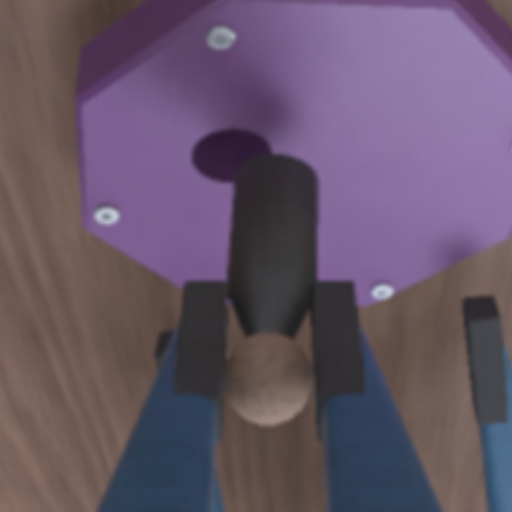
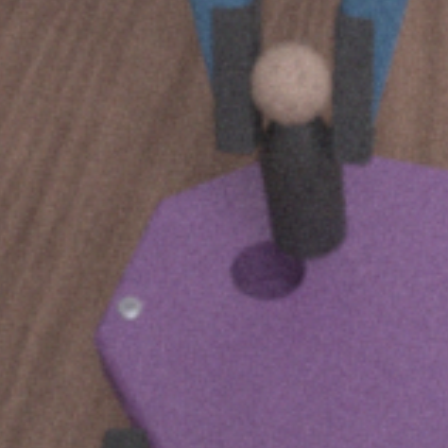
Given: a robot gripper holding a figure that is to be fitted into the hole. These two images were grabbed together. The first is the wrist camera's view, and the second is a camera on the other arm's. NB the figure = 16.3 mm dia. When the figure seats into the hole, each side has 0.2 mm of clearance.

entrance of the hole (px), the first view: (232, 156)
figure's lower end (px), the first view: (276, 179)
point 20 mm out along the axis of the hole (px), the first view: (234, 236)
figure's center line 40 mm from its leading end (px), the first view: (268, 367)
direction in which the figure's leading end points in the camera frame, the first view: [0.04, -0.73, 0.68]
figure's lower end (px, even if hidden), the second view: (309, 231)
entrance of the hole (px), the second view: (268, 270)
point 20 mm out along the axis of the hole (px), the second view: (265, 209)
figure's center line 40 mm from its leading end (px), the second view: (291, 91)
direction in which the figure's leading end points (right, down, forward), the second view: [0.07, 0.61, 0.79]
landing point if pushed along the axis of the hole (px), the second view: (309, 260)
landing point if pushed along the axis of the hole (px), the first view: (273, 140)
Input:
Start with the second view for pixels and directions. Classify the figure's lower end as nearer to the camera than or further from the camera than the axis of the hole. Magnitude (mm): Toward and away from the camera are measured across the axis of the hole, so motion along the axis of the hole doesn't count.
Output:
further, 3 mm
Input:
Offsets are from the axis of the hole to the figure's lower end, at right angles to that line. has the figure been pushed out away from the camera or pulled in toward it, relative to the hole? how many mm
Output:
pushed out away from the camera, 3 mm
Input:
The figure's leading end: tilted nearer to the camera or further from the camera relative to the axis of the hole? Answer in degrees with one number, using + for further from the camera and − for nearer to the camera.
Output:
1
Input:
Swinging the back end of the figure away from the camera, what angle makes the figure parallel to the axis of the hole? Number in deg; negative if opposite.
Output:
1
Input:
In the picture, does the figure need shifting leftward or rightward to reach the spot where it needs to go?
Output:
It needs shifting leftward.
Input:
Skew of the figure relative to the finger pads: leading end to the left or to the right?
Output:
right
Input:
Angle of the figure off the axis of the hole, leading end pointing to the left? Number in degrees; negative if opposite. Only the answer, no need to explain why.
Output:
-5
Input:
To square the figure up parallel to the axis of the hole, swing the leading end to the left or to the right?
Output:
left
